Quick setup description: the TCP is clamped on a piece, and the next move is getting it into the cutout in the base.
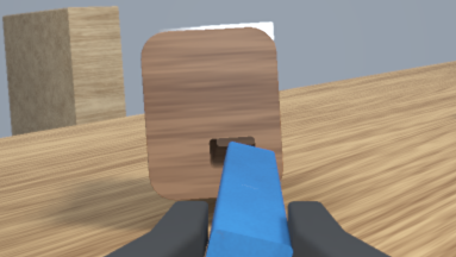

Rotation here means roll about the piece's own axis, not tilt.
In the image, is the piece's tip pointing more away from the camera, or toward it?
Away
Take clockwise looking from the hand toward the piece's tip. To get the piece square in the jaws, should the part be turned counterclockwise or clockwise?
Counterclockwise
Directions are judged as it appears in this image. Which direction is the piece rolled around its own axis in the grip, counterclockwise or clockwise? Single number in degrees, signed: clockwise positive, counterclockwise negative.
13
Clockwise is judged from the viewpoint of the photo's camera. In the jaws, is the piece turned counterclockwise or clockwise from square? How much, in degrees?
13 deg clockwise
